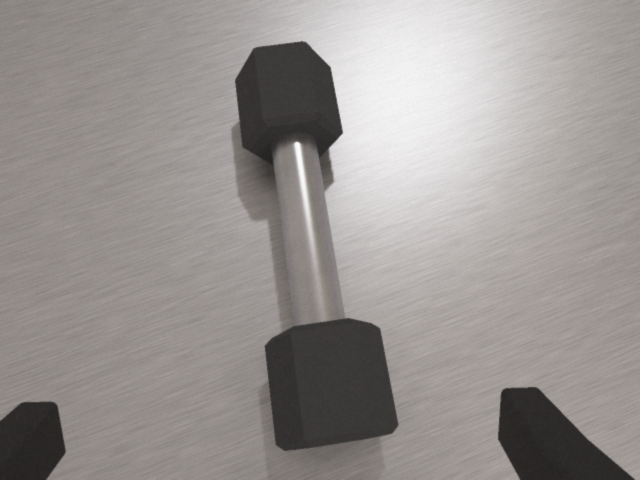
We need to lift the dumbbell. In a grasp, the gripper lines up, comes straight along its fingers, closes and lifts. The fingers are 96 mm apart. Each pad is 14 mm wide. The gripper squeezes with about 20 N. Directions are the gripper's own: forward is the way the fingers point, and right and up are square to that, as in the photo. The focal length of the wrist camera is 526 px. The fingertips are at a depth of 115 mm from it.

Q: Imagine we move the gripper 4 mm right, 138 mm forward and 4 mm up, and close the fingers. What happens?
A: It slips out of the fingers as they lift.

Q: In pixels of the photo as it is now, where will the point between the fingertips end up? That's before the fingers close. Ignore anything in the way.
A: (308, 241)
